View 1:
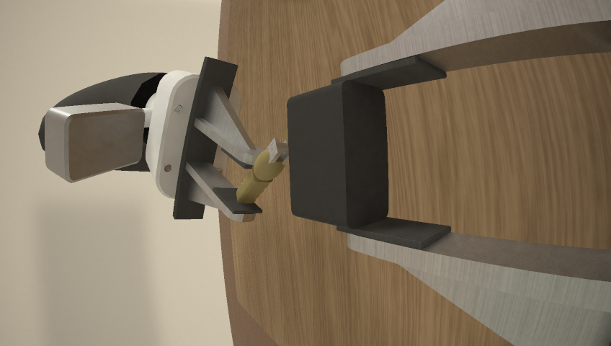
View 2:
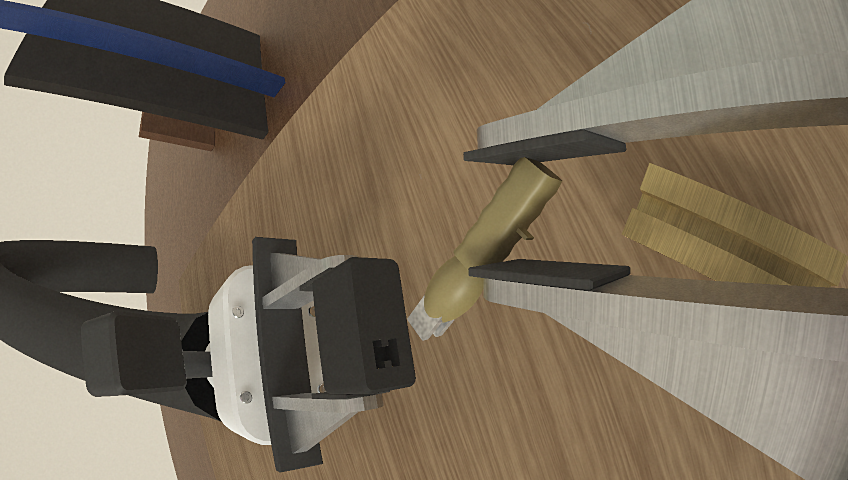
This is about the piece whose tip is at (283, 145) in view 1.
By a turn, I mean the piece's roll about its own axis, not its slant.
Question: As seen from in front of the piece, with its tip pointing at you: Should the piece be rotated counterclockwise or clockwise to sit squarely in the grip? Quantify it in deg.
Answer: Clockwise, 7.1 deg

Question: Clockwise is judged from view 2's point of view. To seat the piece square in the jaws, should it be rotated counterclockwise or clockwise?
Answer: Counterclockwise

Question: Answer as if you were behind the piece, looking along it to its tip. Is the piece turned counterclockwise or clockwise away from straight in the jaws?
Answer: Clockwise

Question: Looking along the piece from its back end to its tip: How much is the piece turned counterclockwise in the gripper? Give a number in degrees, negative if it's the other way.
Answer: -7.1
